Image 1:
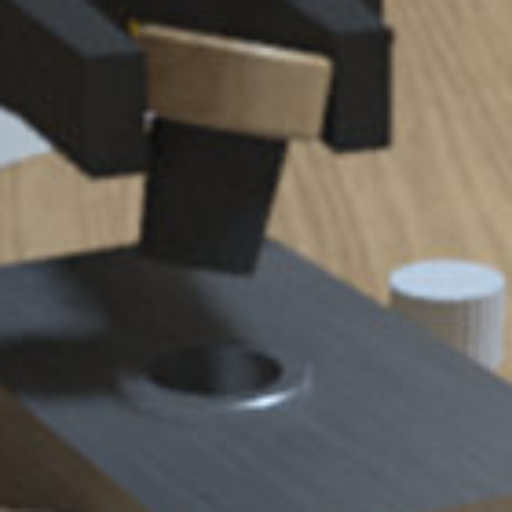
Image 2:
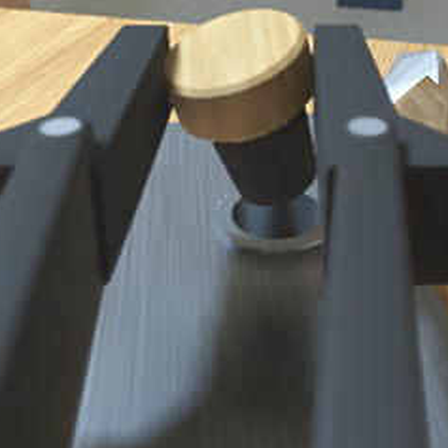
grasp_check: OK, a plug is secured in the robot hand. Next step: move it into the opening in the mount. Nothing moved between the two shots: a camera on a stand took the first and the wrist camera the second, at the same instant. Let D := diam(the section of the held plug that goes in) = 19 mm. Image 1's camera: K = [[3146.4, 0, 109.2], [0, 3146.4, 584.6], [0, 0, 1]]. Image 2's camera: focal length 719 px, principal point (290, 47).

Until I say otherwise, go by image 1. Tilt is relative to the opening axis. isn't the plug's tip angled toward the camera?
yes
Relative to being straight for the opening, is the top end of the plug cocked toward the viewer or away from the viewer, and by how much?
Away from the viewer, 15°
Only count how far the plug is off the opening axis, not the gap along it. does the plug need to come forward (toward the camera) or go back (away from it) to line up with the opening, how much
forward, 6.7 mm
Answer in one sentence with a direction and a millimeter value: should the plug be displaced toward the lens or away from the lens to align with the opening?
It should be displaced 6.7 mm toward the lens.
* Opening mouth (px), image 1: (213, 370)
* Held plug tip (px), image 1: (195, 265)
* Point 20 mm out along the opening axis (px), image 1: (212, 231)
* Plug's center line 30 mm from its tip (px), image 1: (235, 47)
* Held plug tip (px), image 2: (277, 175)
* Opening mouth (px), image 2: (276, 212)
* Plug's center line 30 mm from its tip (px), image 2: (231, 49)
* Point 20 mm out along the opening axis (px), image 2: (276, 127)
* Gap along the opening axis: 13.0 mm
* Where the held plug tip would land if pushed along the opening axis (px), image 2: (277, 231)
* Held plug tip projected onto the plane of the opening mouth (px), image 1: (195, 353)
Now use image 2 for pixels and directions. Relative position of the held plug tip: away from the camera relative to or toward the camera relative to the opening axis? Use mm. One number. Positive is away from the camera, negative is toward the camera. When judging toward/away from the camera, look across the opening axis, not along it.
-7.1
